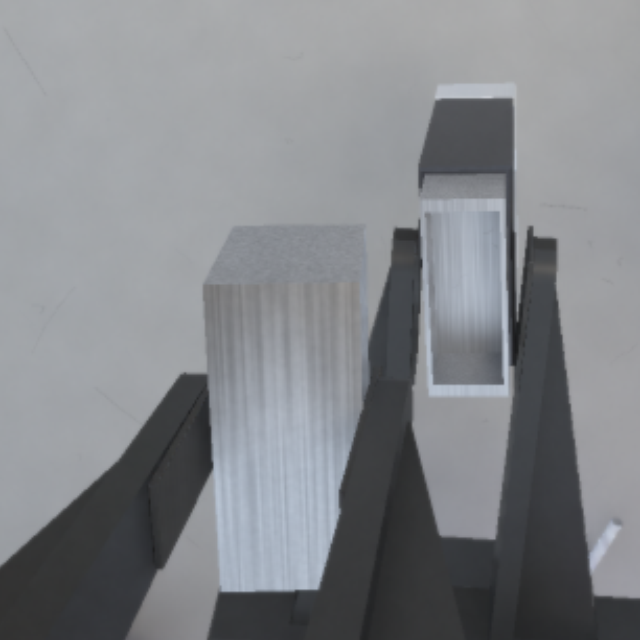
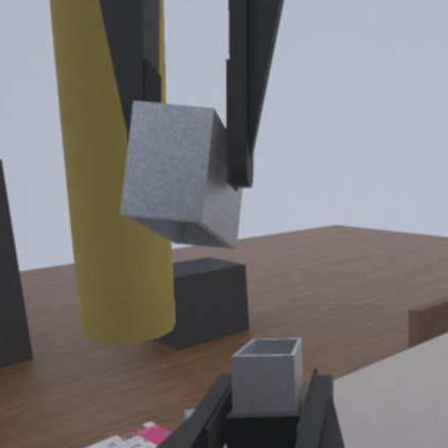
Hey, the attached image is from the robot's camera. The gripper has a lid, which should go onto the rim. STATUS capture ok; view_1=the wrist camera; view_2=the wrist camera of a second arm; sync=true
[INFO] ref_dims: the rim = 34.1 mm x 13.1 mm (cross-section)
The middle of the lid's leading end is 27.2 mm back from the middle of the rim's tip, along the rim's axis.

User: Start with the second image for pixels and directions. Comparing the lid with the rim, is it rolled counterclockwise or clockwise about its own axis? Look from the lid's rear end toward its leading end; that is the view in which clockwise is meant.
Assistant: clockwise
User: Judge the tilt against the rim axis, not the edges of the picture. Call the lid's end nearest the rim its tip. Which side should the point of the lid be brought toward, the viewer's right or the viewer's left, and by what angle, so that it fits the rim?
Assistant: The viewer's right, 6.7°
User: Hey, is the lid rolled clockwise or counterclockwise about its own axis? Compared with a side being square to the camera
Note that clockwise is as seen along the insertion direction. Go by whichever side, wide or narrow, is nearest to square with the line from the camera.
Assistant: clockwise
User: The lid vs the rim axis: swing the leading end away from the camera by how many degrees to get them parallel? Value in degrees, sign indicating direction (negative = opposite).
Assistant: 4.5
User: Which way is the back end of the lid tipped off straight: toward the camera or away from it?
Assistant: The back end is tipped away from the camera.
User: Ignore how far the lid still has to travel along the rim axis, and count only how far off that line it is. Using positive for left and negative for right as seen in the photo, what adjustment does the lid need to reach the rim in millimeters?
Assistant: -19.4 mm
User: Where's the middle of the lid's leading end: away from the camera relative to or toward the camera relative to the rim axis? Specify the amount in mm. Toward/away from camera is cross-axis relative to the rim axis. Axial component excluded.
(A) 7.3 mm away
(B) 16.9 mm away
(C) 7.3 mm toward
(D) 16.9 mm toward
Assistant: A
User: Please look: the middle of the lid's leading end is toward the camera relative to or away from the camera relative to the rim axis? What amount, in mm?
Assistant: away, 7.3 mm
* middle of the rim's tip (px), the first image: (465, 300)
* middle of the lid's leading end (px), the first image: (304, 360)
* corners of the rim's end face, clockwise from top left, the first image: (419, 199), (504, 198), (508, 396), (428, 396)
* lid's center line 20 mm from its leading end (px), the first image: (291, 424)
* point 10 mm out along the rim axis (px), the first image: (462, 329)
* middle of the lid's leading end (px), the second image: (186, 234)
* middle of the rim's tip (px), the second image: (270, 346)
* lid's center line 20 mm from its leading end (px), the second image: (195, 154)
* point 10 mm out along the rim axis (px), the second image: (270, 304)
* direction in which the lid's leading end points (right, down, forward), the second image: [-0.08, 0.99, -0.08]
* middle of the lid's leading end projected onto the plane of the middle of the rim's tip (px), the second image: (188, 346)
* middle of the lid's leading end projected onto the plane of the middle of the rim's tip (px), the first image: (335, 279)
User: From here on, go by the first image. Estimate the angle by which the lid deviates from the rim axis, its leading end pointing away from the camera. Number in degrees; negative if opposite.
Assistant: 6.9
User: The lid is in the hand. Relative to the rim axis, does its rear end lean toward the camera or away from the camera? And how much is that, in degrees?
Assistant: toward, 6.9°
